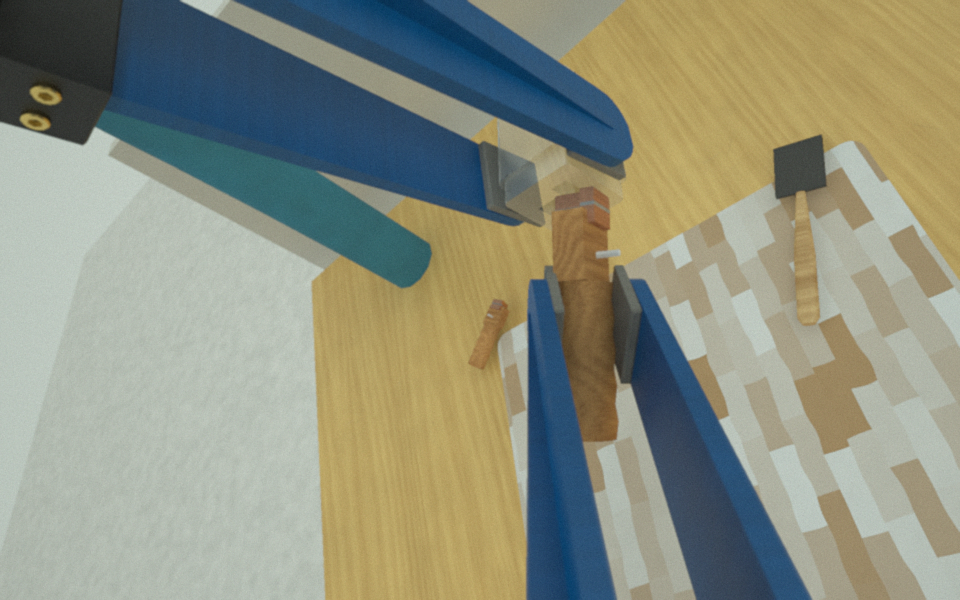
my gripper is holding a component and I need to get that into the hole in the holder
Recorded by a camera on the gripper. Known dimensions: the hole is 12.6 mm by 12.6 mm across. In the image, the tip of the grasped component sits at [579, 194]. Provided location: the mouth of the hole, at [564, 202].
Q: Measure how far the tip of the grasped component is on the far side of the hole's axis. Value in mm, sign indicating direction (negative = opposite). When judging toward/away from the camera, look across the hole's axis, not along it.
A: -5
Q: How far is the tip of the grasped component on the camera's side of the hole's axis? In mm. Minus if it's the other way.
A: 5
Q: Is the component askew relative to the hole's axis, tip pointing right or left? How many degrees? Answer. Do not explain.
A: Right, 3 degrees
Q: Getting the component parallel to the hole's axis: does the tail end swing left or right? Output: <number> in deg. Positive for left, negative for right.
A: -3
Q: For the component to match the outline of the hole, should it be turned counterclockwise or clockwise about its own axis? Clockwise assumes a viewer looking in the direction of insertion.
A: Counterclockwise
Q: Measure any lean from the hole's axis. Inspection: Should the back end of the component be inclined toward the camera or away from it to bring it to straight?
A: The back end should be inclined 21° toward the camera.
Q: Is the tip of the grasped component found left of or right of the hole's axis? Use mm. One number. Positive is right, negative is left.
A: 4
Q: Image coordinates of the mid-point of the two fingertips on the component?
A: [580, 300]
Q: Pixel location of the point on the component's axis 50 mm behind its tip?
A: [586, 400]
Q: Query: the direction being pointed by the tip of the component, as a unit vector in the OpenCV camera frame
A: [-0.02, -0.99, 0.11]
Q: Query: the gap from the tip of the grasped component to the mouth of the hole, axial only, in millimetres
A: 2 mm
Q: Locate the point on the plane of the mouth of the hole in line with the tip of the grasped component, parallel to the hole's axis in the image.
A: [578, 187]
